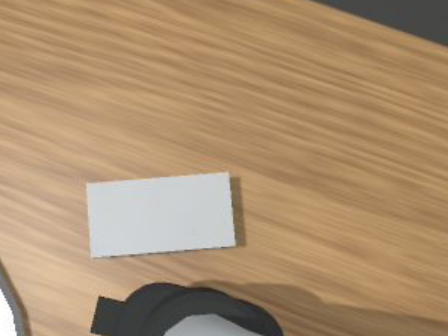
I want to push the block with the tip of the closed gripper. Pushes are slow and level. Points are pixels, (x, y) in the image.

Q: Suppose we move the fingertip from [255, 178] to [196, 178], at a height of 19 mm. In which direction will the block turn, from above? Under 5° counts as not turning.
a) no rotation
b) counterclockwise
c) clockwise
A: b
